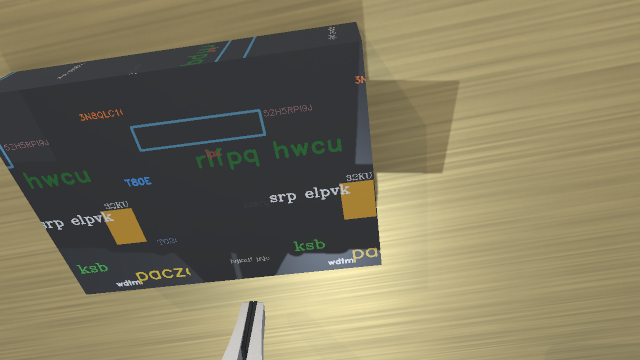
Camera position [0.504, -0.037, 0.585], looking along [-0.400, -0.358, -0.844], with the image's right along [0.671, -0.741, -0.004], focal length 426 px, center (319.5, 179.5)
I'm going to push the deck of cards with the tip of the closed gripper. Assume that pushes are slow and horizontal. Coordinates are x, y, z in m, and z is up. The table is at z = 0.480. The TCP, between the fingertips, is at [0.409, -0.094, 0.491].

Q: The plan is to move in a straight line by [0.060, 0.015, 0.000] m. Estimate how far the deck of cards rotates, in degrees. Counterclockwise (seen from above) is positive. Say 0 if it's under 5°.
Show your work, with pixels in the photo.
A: The push goes from [254, 307] to [351, 163].
In the photo, it goes mostly up.
The center of mass is at [206, 173]. Projected to the push's height, it's at [204, 177].
The push's line passes right of the center of mass.
Pushing up, right of the center of mass, turns it counterclockwise.
Answer: 33
